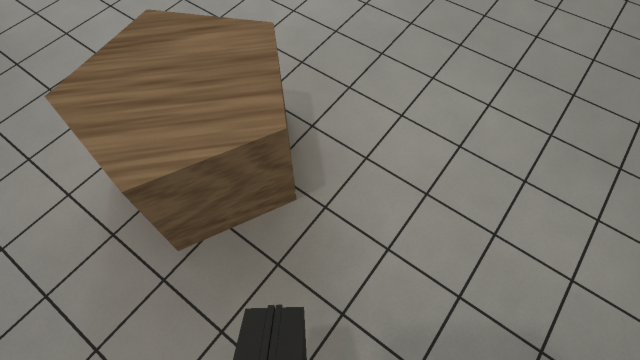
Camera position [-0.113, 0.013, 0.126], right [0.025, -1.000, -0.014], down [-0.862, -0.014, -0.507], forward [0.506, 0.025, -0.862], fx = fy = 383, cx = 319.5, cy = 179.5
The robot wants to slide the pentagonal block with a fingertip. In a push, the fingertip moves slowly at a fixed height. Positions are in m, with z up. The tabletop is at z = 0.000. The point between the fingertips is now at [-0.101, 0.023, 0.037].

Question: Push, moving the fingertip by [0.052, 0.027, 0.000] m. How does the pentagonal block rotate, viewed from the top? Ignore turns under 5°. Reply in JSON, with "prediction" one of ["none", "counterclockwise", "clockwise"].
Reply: {"prediction": "none"}

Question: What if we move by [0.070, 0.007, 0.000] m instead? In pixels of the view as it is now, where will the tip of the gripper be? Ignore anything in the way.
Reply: [275, 97]

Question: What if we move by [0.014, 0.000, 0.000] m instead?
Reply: [283, 274]

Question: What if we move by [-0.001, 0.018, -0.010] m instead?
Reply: [208, 350]
